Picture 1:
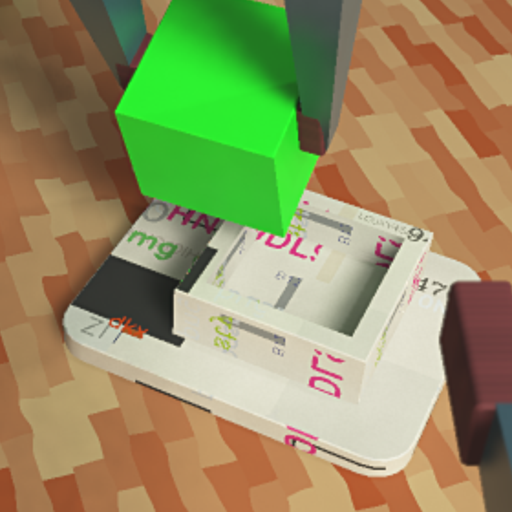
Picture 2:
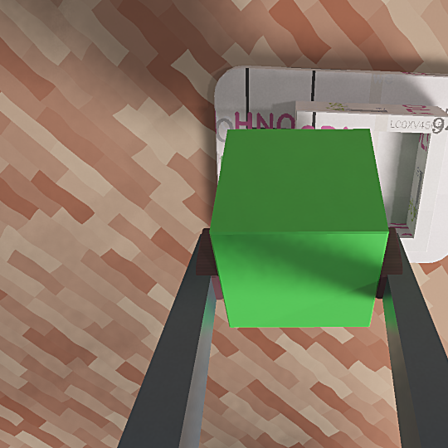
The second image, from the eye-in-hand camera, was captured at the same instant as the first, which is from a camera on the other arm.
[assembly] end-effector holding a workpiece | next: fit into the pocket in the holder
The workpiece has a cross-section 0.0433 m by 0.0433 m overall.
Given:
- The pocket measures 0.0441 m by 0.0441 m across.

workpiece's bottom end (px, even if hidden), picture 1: (240, 153)
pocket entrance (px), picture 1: (307, 259)
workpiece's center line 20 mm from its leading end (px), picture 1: (233, 115)
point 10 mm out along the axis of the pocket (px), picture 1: (311, 234)
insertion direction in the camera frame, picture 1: [-0.04, 0.71, 0.71]
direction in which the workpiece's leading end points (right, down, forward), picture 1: [0.11, 0.44, 0.89]
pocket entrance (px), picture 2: (366, 186)
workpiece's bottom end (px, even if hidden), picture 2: (298, 181)
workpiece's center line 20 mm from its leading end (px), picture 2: (299, 224)
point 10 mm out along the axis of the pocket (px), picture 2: (370, 196)
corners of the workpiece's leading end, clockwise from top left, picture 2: (229, 129), (368, 129), (356, 224), (241, 225)
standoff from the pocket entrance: 22.1 mm
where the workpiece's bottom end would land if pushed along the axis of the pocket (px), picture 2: (298, 161)
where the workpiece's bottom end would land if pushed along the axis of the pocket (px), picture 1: (236, 210)
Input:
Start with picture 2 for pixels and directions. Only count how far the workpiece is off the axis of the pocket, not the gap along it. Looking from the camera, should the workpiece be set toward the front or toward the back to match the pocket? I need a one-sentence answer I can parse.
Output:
It should be set toward the back.
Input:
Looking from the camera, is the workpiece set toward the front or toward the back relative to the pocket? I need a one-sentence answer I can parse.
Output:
It is set toward the front.
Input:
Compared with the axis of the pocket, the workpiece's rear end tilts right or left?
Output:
left
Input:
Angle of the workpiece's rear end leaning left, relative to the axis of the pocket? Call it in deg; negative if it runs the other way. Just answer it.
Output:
6
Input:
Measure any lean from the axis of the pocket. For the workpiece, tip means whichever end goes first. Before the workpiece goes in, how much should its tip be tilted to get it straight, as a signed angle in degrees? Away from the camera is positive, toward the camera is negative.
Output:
+20°
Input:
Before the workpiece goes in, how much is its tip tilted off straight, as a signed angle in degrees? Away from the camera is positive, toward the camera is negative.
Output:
-20°
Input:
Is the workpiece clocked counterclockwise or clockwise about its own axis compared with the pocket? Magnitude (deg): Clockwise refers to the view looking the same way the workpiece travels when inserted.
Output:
3° counterclockwise
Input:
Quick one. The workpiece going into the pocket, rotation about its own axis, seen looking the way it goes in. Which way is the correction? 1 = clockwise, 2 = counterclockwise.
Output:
1
